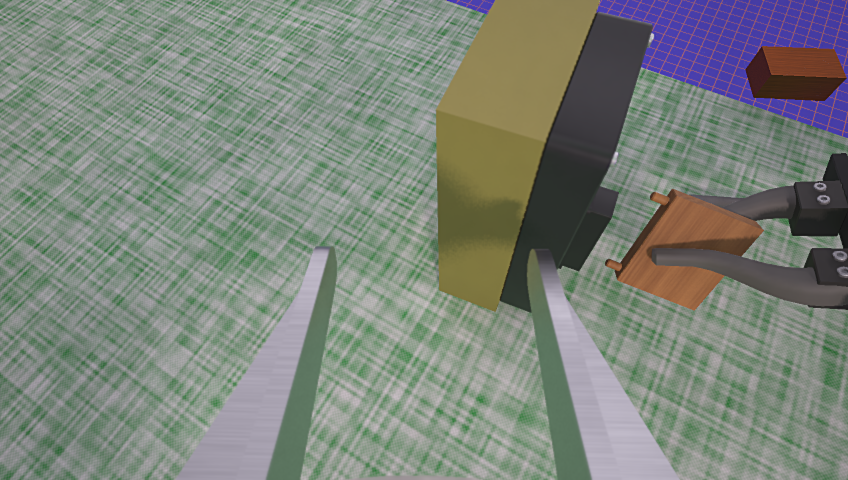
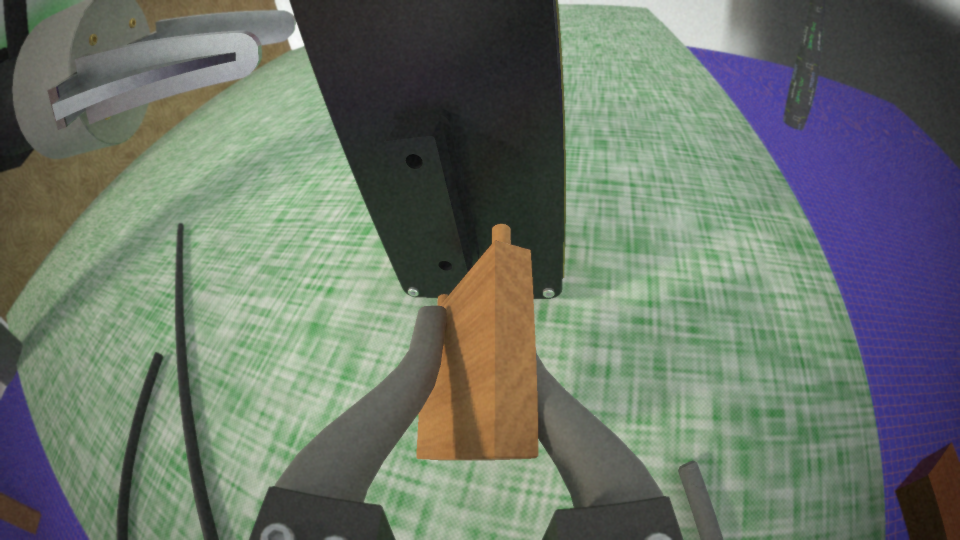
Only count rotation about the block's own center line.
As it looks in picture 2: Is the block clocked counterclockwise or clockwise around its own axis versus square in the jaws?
Clockwise

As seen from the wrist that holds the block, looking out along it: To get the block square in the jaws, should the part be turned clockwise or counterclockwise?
Counterclockwise

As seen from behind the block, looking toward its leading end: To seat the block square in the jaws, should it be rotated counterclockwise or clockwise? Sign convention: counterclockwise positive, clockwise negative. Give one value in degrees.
22

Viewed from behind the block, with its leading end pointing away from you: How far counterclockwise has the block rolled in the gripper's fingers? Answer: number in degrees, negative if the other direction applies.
-22
